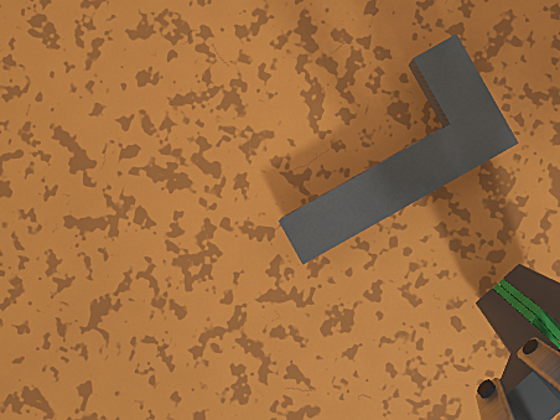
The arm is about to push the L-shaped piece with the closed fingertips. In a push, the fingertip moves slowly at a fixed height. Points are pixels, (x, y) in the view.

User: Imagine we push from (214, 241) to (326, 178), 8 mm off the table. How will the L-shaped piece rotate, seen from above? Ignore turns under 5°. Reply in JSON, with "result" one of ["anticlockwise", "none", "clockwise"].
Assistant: {"result": "none"}
